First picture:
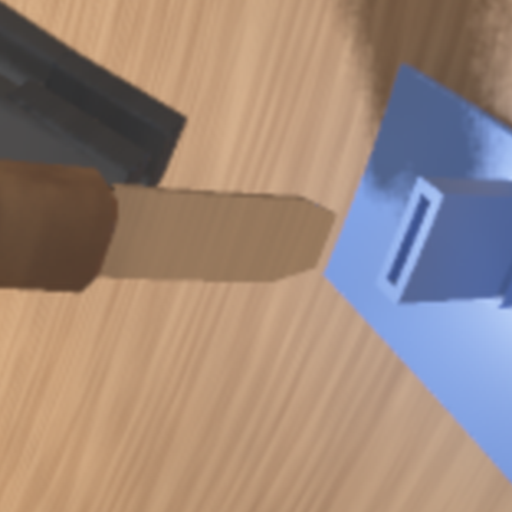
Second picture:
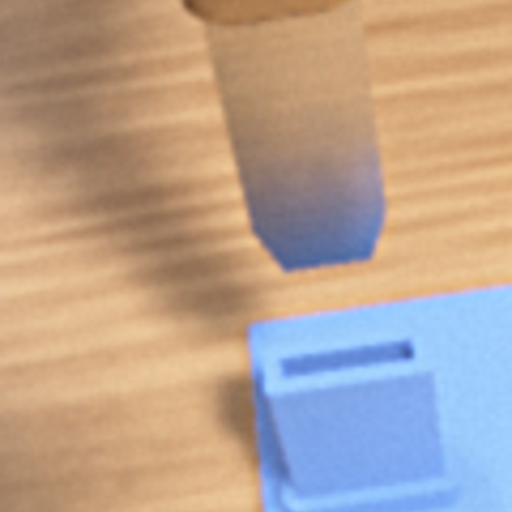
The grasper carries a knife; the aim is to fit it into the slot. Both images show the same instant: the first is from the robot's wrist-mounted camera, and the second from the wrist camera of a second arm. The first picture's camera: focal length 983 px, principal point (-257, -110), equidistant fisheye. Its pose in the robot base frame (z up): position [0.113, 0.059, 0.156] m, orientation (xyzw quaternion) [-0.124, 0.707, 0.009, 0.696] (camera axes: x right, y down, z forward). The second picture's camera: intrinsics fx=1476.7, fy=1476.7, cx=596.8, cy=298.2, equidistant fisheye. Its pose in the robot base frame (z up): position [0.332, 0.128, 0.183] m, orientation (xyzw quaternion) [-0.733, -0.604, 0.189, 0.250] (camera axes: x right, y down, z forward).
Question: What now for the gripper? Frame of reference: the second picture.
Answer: It's lined up and straight, so slide it straight in.
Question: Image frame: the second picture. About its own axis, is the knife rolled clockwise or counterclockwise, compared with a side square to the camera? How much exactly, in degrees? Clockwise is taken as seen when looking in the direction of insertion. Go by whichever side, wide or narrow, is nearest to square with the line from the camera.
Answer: 3.6° clockwise
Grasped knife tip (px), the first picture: (325, 240)
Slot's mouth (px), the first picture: (408, 241)
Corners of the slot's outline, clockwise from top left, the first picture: (421, 193), (431, 201), (395, 287), (386, 278)
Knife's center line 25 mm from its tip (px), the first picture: (195, 236)
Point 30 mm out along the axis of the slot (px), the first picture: (270, 239)
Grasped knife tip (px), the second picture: (327, 264)
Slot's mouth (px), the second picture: (346, 358)
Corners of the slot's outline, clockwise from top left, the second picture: (279, 358), (411, 339), (414, 358), (281, 378)
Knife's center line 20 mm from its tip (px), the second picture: (304, 143)
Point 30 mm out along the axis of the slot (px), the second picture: (315, 199)
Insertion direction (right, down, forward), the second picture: [-0.02, 0.59, 0.80]
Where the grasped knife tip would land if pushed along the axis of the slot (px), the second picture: (346, 358)
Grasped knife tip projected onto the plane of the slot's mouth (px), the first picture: (408, 241)
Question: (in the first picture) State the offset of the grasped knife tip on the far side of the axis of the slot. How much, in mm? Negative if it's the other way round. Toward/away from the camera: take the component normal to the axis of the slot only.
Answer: 0.0
